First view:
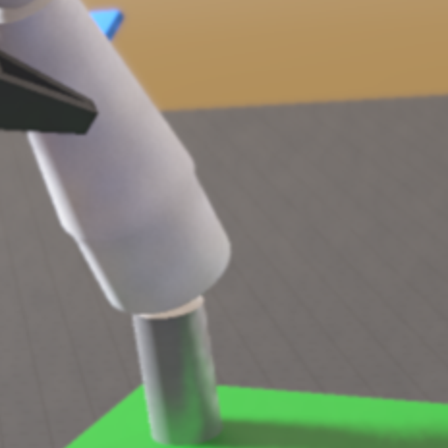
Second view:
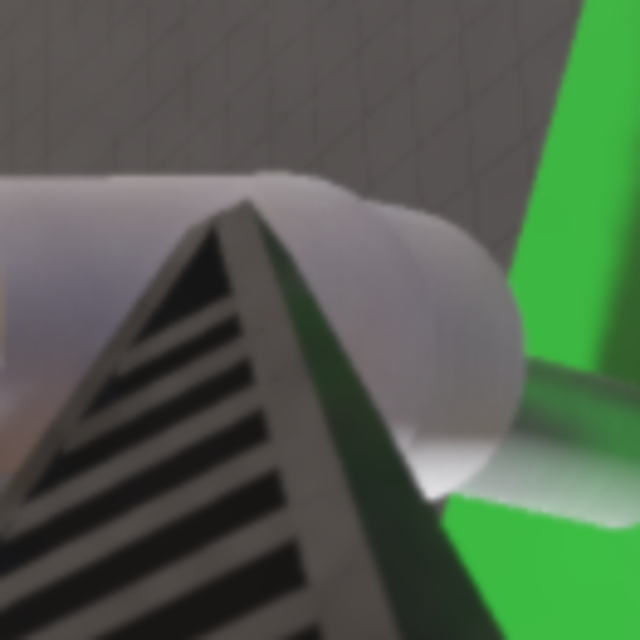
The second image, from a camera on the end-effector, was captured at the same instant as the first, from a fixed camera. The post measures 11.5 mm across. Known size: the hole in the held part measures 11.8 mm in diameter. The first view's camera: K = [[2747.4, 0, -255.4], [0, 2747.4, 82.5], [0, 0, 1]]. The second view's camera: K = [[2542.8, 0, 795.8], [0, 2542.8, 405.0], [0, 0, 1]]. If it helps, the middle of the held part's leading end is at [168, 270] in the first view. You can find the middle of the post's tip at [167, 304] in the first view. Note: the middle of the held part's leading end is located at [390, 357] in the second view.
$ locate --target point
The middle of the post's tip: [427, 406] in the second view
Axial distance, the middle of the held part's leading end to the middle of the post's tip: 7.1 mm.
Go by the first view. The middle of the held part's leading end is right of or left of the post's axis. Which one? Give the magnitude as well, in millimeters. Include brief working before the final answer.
Leading end at [168, 270], post at [167, 304]
Gap along the axis ≈ 7.1 mm
Pushed straight on, it lands at [175, 311]
Its miss has a component of 6.5 px right
Scale that way ≈ 6.28 px/mm
Offset = 6.5 / 6.28 = 1.0 mm
Final answer: right, 1.0 mm

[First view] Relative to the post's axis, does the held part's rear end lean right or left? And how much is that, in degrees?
left, 15°

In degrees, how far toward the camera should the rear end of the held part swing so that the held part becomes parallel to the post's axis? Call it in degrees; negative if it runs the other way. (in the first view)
-18

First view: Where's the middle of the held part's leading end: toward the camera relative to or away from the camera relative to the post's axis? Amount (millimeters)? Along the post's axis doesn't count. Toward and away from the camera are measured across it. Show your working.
The first view: leading end at [168, 270], post at [167, 304]
The second view: leading end at [390, 357], post at [427, 406]
Let g be the gap along the axis, d the offset away from the first view's camera, and s the offset to the right in the first view
s ≈ 1.0 mm
In the first view it looks 5.4 mm out along the axis: 0.94 g + 0.35 d = 5.4
In the second view it looks -2.6 mm across the axis (down is positive): 0.5 d - 0.87 s = -2.6
Solving: g = 7.0 mm, d = -3.5 mm
Final answer: toward, 3.5 mm

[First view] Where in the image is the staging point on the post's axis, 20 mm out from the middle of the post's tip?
[149, 187]

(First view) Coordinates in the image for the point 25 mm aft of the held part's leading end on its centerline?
[106, 153]

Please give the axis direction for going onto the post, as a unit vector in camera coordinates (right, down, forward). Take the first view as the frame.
[0.18, 0.95, 0.25]

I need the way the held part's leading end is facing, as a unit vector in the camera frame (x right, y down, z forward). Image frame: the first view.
[0.46, 0.75, 0.47]

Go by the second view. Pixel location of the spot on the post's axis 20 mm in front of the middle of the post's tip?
[215, 352]

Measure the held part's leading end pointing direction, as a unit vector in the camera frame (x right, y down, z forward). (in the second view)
[0.28, 0.02, 0.96]

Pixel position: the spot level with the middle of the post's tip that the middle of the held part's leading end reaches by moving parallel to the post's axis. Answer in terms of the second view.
[460, 377]

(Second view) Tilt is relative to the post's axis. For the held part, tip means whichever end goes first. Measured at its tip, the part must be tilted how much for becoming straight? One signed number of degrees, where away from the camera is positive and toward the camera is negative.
-23°

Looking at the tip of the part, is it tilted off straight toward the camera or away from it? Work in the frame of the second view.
Away

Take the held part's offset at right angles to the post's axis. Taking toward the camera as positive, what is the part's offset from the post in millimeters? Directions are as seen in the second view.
2.5 mm
